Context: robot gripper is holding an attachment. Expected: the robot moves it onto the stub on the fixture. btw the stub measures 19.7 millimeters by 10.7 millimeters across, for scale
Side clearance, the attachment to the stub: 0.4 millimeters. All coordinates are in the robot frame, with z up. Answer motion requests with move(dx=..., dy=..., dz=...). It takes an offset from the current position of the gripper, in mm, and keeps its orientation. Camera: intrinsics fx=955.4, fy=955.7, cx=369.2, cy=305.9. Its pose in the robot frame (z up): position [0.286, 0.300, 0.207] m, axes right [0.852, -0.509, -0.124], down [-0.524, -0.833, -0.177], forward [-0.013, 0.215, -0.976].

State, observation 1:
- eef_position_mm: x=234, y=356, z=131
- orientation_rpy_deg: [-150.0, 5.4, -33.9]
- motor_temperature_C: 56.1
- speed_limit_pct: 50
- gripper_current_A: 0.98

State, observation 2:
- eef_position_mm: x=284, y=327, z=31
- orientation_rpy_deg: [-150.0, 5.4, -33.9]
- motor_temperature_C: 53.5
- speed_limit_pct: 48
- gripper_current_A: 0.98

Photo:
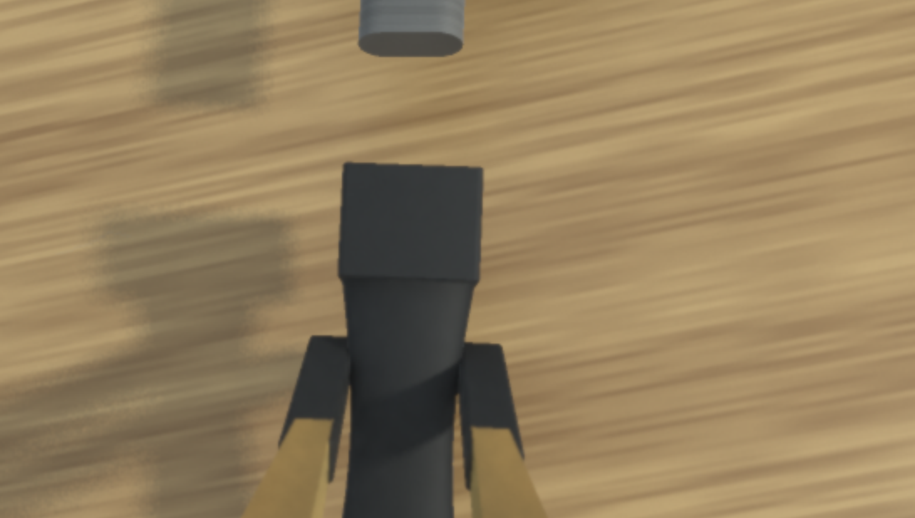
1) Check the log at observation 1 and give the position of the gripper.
x=234, y=356, z=131

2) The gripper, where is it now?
x=284, y=327, z=31

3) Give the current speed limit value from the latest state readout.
48%
